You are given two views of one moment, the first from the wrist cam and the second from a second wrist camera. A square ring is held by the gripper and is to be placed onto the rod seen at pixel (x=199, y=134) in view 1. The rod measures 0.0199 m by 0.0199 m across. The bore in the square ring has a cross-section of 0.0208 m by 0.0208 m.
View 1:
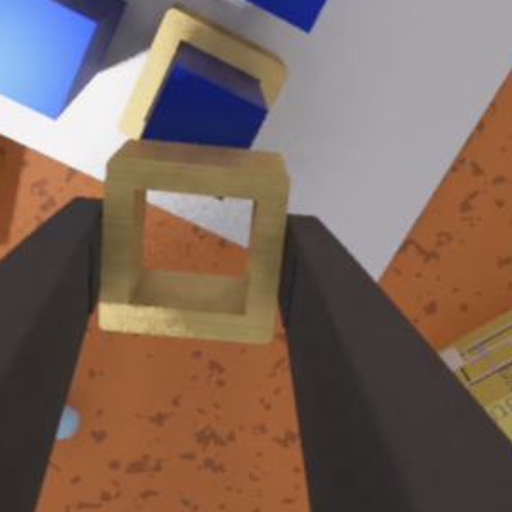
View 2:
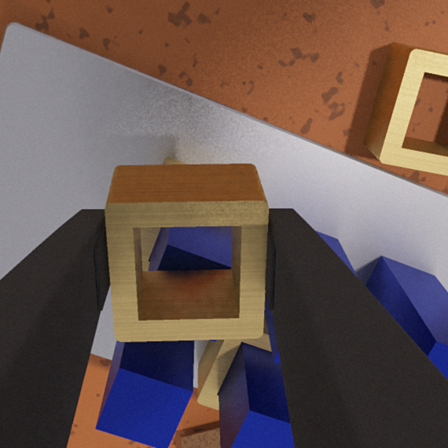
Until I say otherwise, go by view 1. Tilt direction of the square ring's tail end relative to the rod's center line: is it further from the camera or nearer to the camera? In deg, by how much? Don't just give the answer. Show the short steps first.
If it were straight, the square ring would be seen about 19° from end-on
It's seen about 14° from end-on
Its tail end leans 19 - 14 = 5° nearer to the camera, so its leading end points further from the camera
Final answer: nearer, 5°
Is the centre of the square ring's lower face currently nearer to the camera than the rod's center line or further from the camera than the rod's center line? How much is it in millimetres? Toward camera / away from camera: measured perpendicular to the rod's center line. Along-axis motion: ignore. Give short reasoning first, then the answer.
View 1: leading end at (197, 223), rod at (199, 134)
View 2: leading end at (186, 229), rod at (192, 294)
Let g be the gap along the axis, d the offset away from view 1's camera, and s the offset to the right in view 1
s ≈ 0.7 mm
In view 1 it looks 17.2 mm out along the axis: 0.22 g + 0.98 d - 0.01 s = 17.2
In view 2 it looks -14.7 mm out along the axis: 0.42 g - 0.91 d + 0.06 s = -14.7
Solving: g = 2.0 mm, d = 17.1 mm
Final answer: further, 17.1 mm
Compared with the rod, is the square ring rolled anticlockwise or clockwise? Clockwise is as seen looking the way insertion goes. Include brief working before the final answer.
Across its leading end, its midline runs from (120, 215) to (275, 230)
Matched to the rod, that would run from (126, 188) to (266, 256)
So it's rolled about 21° anticlockwise
Final answer: anticlockwise
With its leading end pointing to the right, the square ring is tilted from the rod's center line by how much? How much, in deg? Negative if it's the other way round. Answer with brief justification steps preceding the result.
Leading end at (197, 223)
20 mm back along its center line: (192, 251)
If it were straight, that would be at (195, 260)
The difference has a component of 4.1 px to the left
At about 5.72 px/mm, that's 4.1 / 5.72 = 0.7 mm
Its tail end leans asin(0.7 / 20) = 2° that way, so its leading end points to the right
Final answer: 2
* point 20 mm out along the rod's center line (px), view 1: (197, 161)
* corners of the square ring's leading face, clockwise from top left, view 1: (123, 137), (284, 152), (266, 303), (116, 289)
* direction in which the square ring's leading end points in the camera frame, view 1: [0.02, -0.33, 0.95]
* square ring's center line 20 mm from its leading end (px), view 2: (188, 270)
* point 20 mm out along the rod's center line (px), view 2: (190, 334)
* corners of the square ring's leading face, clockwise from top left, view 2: (113, 164), (256, 162), (252, 287), (121, 290)
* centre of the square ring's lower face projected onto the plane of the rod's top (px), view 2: (186, 226)
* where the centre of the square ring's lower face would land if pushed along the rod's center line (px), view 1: (197, 219)
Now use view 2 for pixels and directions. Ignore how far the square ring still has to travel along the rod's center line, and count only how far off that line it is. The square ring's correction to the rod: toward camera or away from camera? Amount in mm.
Away from camera, 17.1 mm.
